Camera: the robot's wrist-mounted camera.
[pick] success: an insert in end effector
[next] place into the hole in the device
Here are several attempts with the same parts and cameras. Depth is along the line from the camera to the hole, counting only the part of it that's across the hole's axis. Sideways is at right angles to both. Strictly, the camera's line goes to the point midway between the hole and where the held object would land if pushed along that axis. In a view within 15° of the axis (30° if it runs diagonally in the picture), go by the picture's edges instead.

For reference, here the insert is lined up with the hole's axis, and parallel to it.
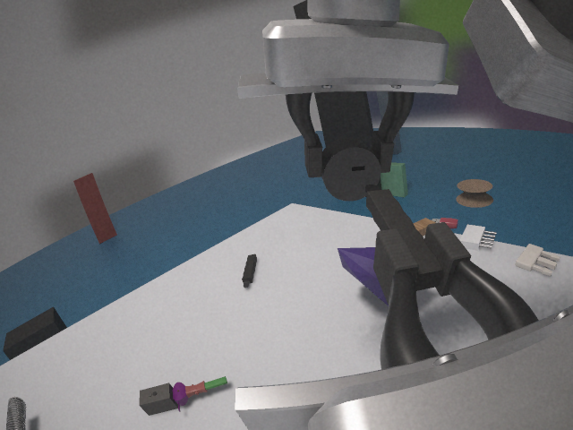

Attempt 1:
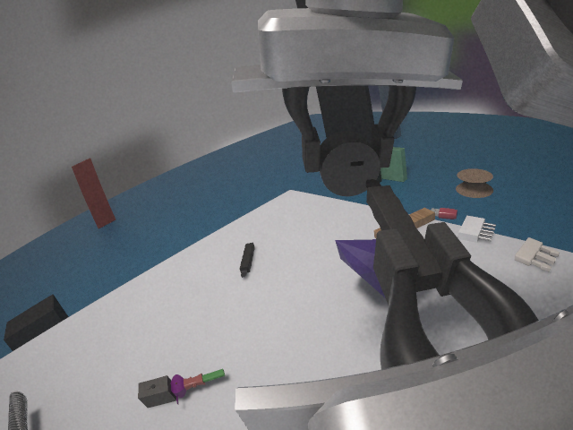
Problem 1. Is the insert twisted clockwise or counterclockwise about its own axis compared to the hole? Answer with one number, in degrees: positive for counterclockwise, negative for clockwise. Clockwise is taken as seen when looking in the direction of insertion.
0

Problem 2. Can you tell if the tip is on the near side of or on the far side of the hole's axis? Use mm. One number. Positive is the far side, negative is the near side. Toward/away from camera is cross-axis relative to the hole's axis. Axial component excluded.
1

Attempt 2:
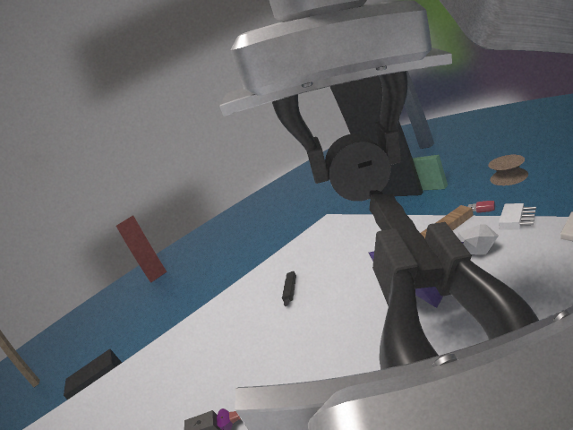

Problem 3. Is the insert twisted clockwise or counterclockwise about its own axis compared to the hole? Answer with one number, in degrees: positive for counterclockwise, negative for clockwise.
-16

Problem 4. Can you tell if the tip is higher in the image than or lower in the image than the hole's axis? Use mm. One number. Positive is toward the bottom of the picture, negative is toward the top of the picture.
10

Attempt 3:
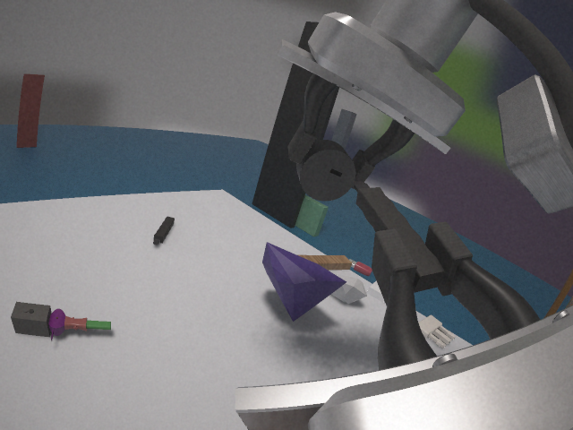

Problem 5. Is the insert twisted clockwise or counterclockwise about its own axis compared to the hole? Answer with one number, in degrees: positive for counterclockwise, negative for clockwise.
24

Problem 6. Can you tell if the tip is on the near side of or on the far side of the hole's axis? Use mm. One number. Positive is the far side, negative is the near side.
-5

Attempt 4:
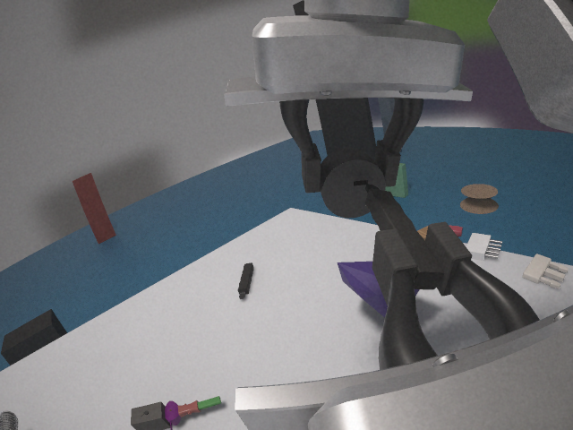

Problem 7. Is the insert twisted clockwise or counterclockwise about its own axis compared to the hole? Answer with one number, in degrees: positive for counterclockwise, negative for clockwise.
-16

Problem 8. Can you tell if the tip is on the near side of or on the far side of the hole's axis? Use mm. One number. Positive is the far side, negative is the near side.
2

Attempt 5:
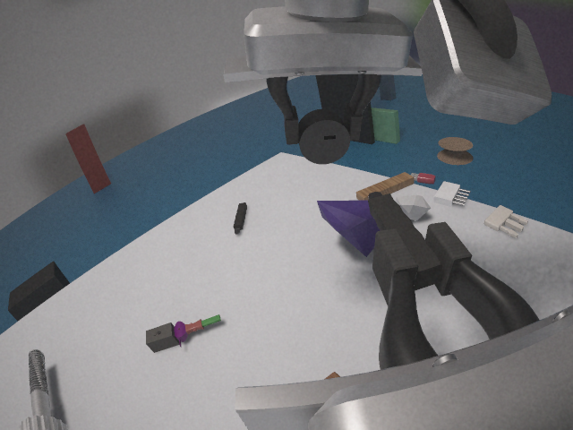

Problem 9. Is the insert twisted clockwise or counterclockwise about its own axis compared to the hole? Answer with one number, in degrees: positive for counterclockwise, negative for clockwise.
12

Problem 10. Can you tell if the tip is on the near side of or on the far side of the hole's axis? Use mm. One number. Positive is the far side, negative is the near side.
5

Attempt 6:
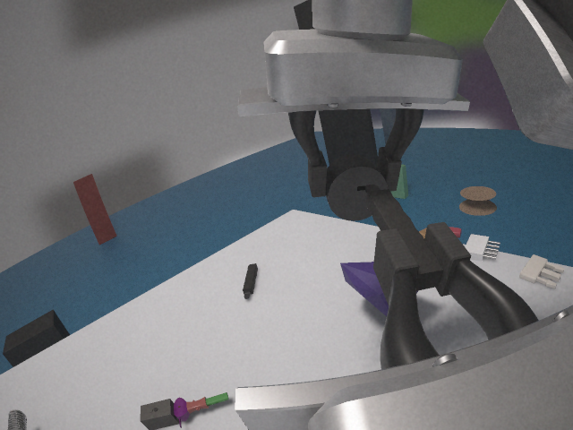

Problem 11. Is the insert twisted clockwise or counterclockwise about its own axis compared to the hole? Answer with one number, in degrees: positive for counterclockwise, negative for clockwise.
0

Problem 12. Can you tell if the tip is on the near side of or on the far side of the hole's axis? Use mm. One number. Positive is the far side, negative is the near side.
-5

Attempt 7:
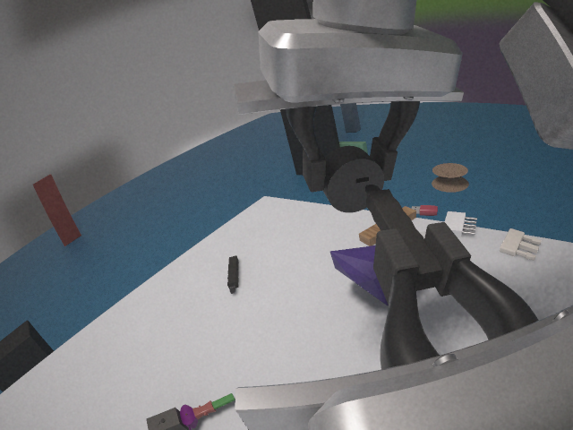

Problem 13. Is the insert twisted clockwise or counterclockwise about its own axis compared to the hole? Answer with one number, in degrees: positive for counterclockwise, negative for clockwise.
0

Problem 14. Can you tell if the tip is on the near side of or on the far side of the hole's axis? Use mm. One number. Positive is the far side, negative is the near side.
-3
